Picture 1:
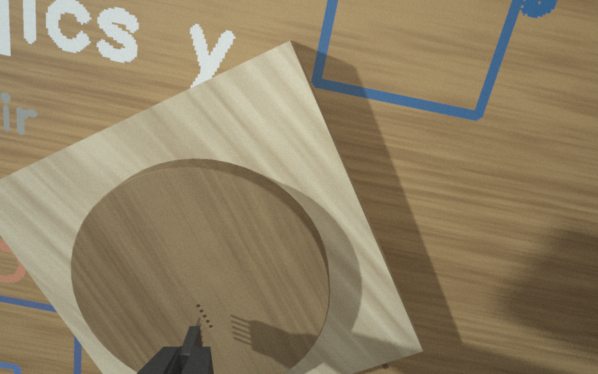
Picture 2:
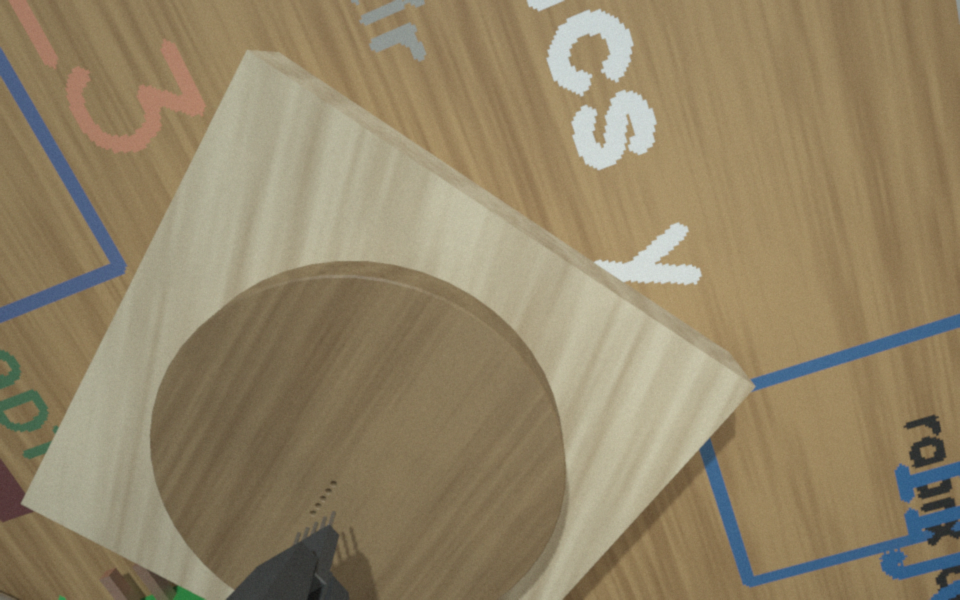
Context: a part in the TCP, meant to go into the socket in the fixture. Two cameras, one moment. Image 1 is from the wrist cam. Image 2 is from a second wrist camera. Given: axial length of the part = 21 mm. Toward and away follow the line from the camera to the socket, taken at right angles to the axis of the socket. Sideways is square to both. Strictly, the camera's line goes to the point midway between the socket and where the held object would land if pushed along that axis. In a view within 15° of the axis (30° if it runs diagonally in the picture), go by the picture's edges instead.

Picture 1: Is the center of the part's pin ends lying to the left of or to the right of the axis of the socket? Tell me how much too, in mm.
0.5 mm right
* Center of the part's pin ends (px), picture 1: (200, 330)
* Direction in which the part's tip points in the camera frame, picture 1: [-0.02, -0.31, 0.95]
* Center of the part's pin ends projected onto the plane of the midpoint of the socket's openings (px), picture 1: (206, 315)
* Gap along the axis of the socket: 8.4 mm

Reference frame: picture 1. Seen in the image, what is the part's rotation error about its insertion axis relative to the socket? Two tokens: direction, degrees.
clockwise 22

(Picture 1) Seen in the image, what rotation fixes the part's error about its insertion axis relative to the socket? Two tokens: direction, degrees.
anticlockwise 22
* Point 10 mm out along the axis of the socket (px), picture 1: (197, 334)
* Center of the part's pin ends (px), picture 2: (316, 523)
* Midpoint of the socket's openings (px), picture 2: (323, 498)
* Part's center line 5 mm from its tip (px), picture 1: (197, 339)

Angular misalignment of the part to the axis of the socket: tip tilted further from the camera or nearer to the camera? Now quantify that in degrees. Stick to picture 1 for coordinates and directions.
3° further

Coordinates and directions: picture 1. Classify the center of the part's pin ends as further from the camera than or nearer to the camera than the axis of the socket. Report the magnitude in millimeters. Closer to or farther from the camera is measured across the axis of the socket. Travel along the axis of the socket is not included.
0.6 mm nearer

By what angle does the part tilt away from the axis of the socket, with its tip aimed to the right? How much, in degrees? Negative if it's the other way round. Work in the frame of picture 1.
-3
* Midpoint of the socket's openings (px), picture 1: (204, 316)
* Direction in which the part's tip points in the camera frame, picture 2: [-0.01, -0.36, 0.93]
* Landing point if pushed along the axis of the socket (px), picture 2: (326, 500)
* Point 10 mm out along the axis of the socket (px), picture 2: (311, 526)
